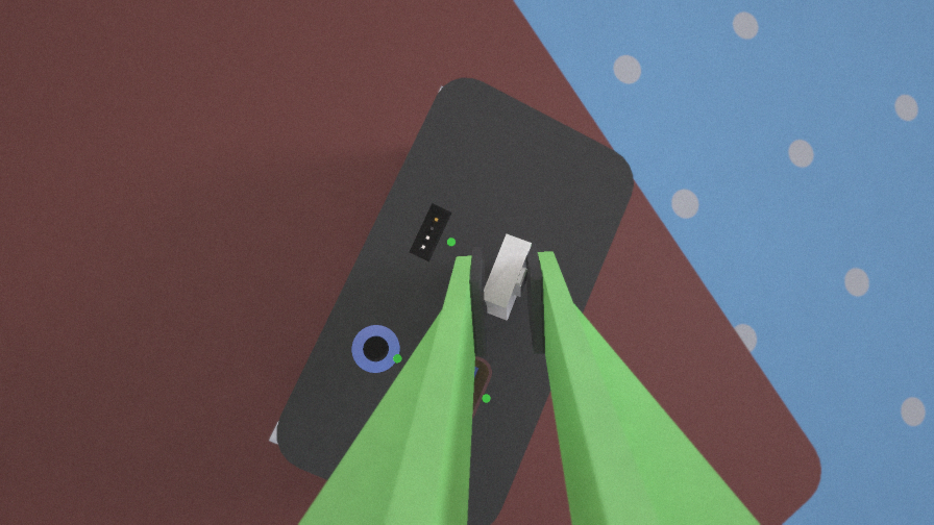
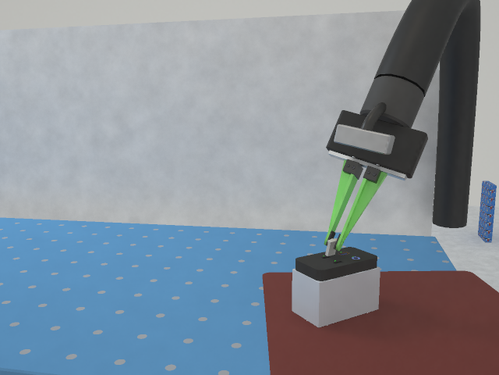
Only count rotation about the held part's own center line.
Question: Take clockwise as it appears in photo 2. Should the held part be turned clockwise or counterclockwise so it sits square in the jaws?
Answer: Counterclockwise
